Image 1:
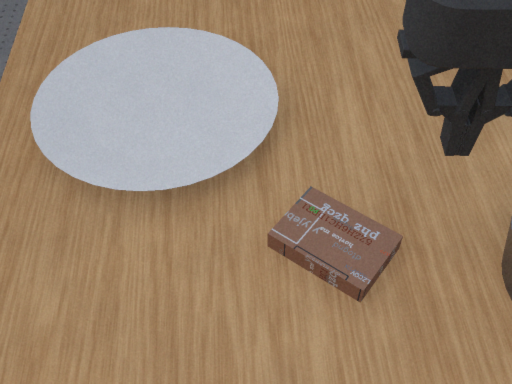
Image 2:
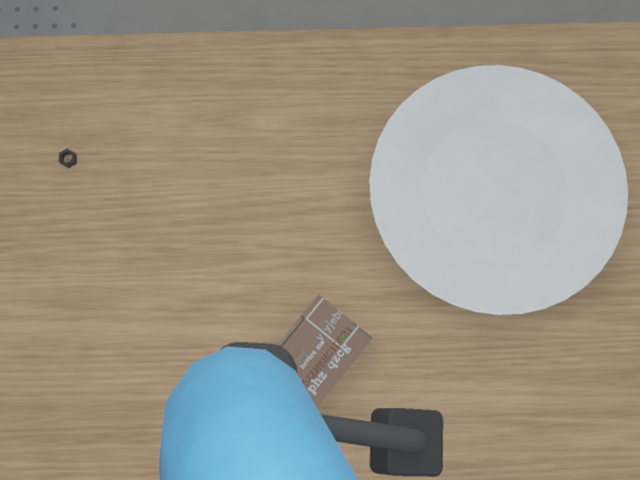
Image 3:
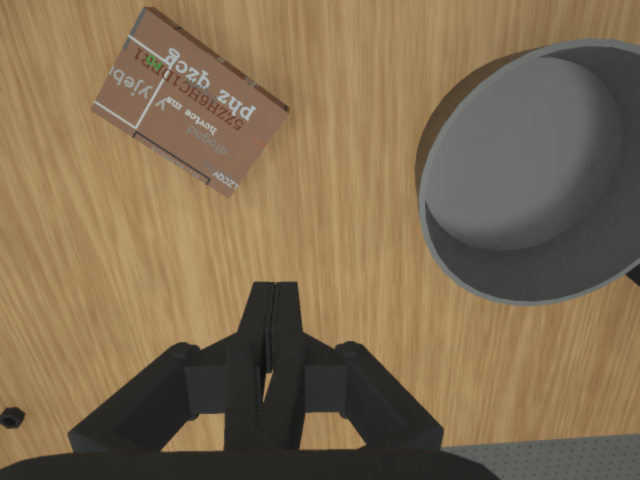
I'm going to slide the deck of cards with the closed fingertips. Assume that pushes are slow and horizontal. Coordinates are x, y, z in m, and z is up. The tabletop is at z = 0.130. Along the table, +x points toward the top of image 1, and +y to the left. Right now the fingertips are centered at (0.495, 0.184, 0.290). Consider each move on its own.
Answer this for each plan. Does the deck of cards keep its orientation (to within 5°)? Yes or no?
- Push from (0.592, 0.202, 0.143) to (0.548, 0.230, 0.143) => Yes
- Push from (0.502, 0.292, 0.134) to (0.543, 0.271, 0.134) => No
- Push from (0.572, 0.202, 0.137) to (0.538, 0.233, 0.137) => Yes
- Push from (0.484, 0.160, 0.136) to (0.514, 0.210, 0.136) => Yes
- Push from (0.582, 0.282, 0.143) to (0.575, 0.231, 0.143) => No
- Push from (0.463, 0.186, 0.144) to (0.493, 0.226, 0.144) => No
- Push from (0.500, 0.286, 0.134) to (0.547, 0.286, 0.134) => No
